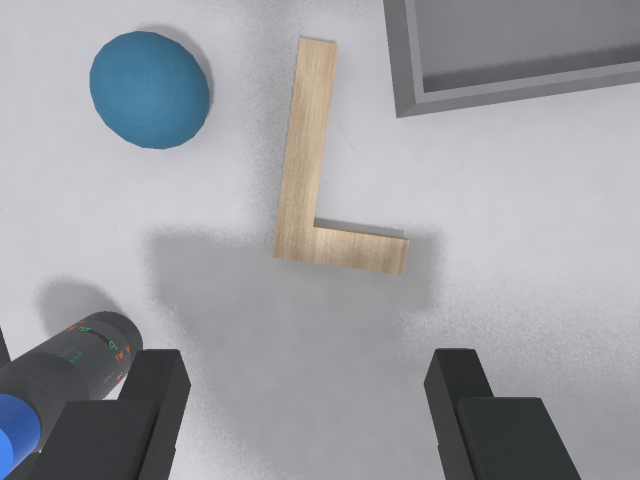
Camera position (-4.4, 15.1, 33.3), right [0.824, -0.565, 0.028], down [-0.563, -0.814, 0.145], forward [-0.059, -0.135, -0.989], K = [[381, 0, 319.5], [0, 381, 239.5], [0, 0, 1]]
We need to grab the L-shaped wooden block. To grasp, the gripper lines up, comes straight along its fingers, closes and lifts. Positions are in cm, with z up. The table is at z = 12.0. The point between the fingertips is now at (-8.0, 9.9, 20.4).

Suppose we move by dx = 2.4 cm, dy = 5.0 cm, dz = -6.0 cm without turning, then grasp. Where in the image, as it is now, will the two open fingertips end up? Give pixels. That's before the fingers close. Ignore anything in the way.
(202, 200) and (377, 201)

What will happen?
The fingers miss it, and close on air.

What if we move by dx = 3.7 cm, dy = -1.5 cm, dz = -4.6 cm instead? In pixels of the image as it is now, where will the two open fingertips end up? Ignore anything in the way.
(299, 299) and (478, 299)

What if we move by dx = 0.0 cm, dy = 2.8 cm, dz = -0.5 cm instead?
(142, 296) and (382, 296)
